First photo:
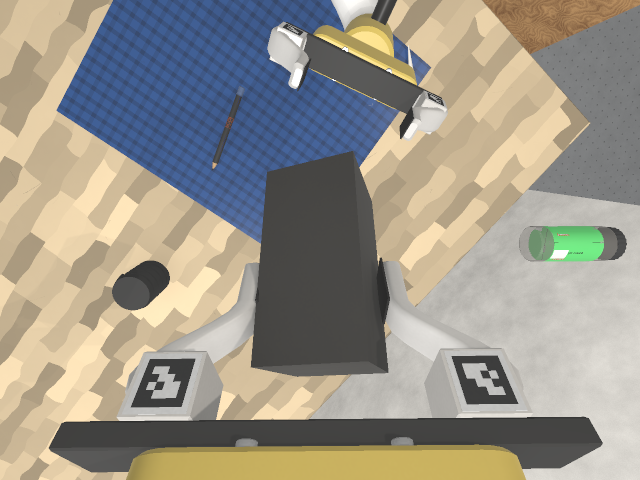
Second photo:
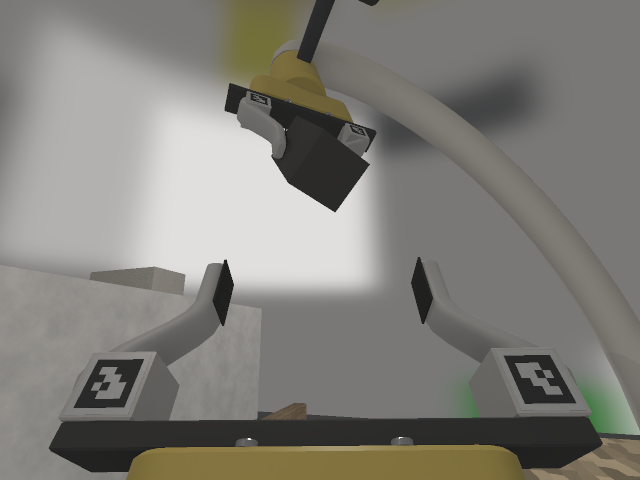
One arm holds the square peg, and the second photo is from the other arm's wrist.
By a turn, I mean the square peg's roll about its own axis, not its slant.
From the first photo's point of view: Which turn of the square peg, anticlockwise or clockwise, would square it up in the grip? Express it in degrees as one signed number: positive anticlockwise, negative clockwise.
-19

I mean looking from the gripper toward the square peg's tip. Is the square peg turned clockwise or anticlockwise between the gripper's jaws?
anticlockwise

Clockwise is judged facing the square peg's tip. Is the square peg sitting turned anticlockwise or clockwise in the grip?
clockwise

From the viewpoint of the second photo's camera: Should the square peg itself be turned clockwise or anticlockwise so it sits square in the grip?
anticlockwise
